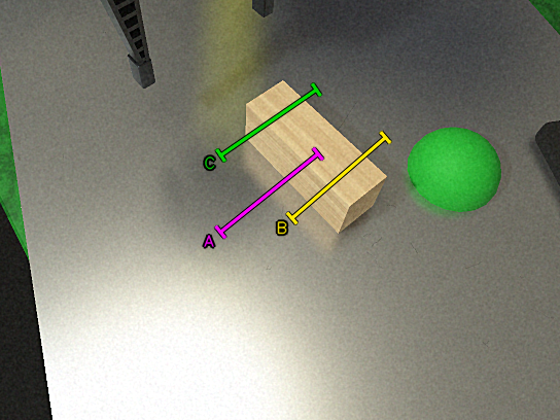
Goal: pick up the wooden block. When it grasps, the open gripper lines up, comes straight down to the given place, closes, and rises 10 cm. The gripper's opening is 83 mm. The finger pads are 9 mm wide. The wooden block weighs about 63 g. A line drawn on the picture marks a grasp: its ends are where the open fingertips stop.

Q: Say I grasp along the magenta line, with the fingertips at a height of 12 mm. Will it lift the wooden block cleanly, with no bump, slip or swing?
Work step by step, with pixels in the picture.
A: Open fingertips: [220, 232] and [318, 153]
Way in: a finger hits the wooden block at [331, 136].
Answer: No
